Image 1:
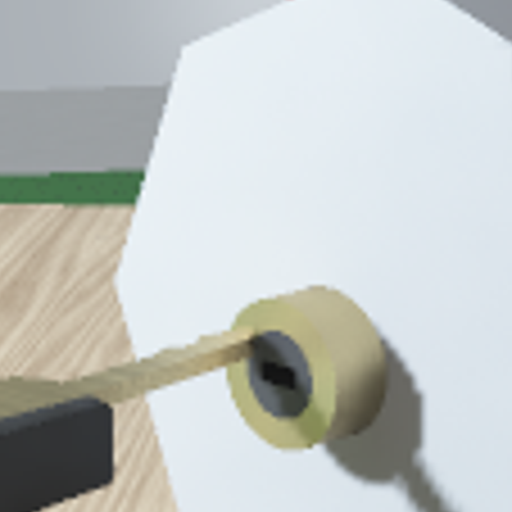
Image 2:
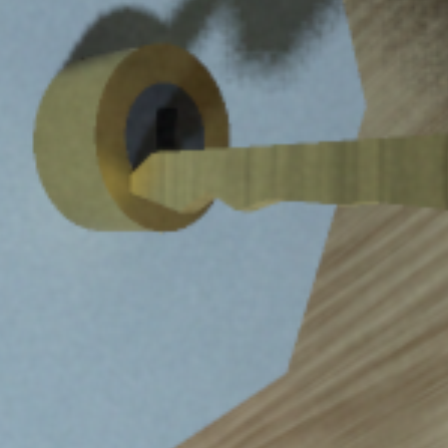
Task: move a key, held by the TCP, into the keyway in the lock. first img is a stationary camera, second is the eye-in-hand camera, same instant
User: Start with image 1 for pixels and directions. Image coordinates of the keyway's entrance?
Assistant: (279, 375)
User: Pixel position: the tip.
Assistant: (249, 338)
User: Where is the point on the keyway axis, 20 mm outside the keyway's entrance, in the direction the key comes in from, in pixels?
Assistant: (170, 404)
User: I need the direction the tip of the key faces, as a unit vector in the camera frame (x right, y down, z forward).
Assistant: [0.81, -0.19, 0.56]
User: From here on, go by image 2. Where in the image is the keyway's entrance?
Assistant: (165, 137)
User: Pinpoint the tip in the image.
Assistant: (139, 184)
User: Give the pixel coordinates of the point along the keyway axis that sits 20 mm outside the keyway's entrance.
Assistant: (335, 123)
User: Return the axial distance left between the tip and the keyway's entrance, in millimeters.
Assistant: 0.2
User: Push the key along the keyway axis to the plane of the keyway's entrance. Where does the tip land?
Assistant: (137, 184)
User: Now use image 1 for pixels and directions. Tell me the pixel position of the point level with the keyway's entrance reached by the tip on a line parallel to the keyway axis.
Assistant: (250, 338)
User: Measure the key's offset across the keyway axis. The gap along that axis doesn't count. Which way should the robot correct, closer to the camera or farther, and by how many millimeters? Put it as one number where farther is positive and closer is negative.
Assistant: -3.5 mm
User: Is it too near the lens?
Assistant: No
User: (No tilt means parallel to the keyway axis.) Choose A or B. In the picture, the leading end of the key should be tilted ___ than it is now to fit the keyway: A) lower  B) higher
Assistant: A
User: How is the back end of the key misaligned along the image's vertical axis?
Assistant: Tilted down
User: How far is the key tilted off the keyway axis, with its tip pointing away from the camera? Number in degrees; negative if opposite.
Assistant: -1
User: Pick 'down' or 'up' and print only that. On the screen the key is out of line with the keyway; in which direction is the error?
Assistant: up
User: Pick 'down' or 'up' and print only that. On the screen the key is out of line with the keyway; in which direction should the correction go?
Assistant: down
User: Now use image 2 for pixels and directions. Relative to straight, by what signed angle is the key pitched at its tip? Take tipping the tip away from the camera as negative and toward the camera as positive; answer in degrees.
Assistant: +3°
